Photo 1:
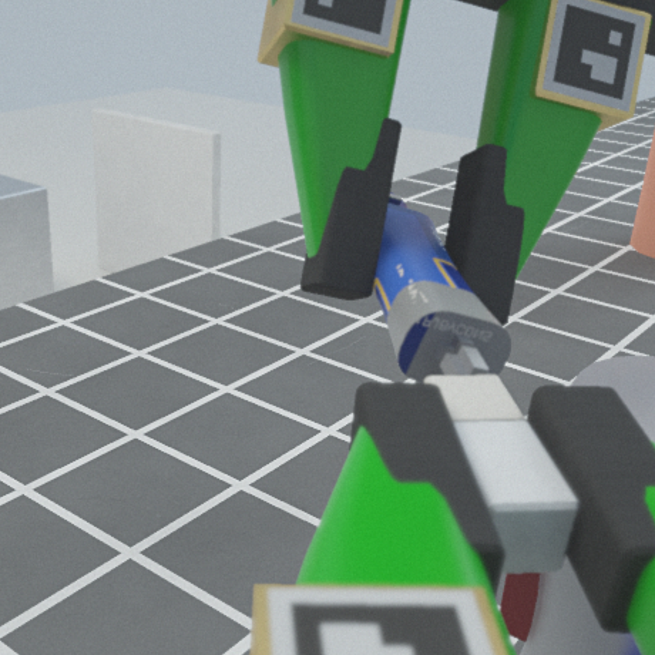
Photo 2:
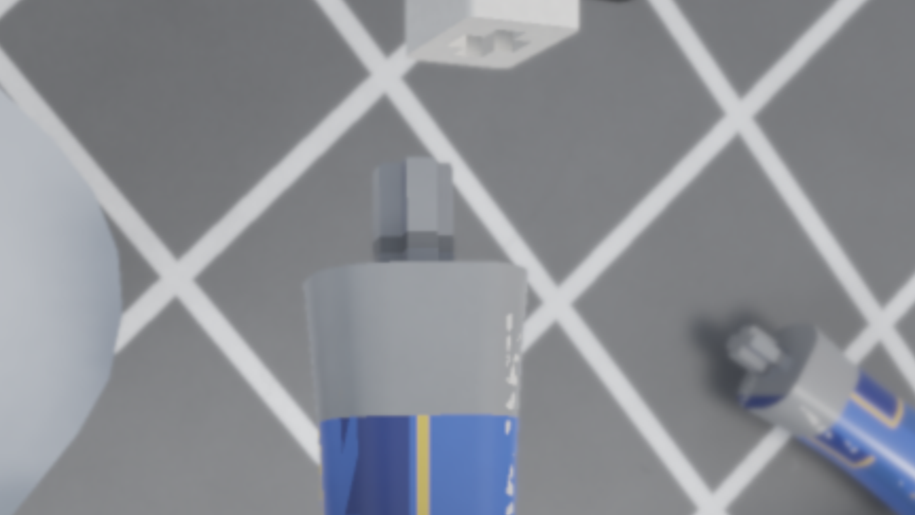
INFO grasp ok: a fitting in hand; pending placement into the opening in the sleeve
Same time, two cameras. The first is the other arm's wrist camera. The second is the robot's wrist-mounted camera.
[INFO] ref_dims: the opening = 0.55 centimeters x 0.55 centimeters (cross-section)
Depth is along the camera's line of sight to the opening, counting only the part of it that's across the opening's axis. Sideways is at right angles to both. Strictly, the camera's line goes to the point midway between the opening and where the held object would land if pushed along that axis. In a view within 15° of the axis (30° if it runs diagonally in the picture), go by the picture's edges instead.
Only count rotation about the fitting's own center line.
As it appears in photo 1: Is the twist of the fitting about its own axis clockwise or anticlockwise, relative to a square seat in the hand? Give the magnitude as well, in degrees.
2.9 degrees clockwise
